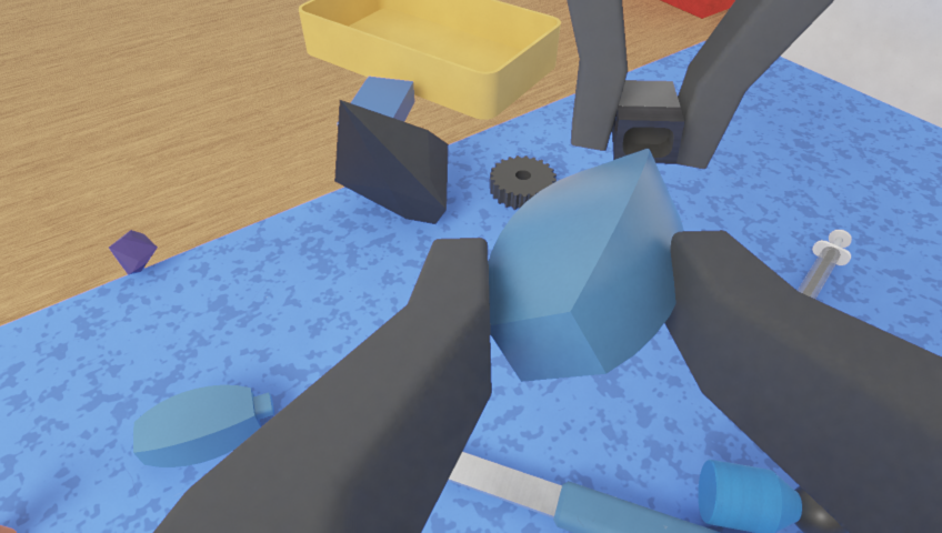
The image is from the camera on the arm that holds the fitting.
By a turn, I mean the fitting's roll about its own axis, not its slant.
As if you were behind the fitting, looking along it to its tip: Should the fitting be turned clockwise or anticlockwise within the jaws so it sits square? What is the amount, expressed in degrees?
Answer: clockwise, 31°
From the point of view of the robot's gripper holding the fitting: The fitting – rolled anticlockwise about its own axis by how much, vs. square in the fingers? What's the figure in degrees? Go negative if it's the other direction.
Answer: 31
